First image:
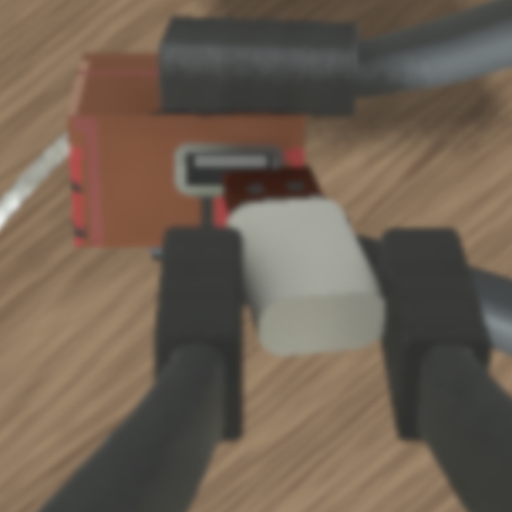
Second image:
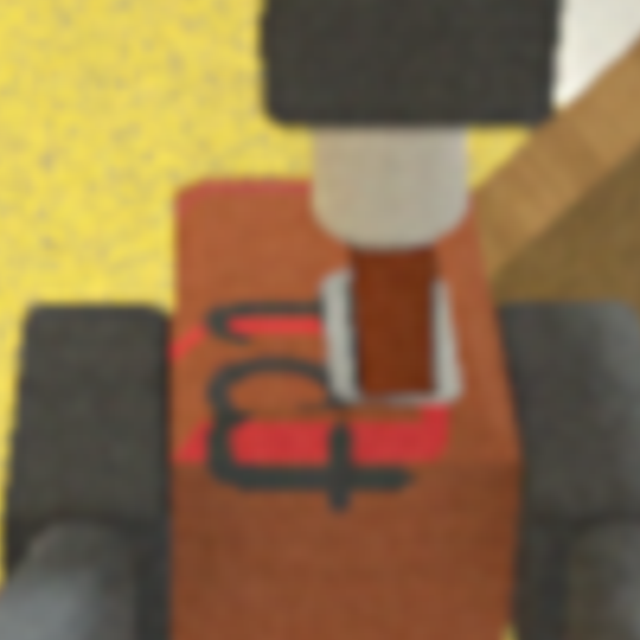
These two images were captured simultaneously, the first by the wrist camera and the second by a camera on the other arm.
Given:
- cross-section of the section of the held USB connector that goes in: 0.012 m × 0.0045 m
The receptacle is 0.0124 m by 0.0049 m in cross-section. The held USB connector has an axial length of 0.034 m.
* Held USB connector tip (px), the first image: (266, 182)
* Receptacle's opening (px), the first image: (230, 169)
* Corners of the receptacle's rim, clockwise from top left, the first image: (184, 152), (276, 153), (275, 186), (184, 186)
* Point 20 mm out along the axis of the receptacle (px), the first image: (229, 234)
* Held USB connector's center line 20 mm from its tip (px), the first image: (297, 259)
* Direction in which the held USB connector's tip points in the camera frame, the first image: [-0.20, -0.58, 0.79]
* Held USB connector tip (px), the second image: (393, 329)
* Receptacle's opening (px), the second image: (389, 335)
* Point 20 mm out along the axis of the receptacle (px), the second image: (405, 25)
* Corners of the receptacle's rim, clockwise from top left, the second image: (342, 282), (423, 282), (439, 392), (353, 392)
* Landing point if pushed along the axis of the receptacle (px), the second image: (390, 380)
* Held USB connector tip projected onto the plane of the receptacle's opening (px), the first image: (266, 171)
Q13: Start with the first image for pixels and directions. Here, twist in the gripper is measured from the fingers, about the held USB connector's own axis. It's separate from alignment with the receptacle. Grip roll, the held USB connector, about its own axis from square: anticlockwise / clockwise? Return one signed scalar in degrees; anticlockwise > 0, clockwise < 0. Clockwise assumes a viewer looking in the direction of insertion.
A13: -0.4
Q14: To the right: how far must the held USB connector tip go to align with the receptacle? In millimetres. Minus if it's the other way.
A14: -4.9
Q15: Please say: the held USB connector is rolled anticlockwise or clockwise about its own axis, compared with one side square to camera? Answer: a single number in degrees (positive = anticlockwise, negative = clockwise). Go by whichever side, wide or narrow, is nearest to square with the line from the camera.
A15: -20.6
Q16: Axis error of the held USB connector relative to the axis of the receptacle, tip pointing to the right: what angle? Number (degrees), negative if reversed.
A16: -9.9
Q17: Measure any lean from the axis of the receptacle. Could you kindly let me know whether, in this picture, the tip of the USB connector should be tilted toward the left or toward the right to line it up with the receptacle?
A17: The tip should be tilted toward the right.
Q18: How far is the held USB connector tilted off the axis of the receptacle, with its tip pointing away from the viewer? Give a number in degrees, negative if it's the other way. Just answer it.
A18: -5.1
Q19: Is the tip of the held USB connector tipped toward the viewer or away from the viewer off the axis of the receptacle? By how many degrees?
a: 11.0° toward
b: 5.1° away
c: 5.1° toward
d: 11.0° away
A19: c
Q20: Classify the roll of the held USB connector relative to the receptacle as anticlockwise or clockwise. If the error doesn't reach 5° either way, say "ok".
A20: ok
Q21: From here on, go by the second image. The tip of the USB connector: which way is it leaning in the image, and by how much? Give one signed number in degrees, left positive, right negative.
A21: -3.9°
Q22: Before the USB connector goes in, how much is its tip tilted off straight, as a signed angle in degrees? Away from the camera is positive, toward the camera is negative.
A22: +10.4°
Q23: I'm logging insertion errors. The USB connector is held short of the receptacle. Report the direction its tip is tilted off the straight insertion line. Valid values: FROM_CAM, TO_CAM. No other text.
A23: FROM_CAM
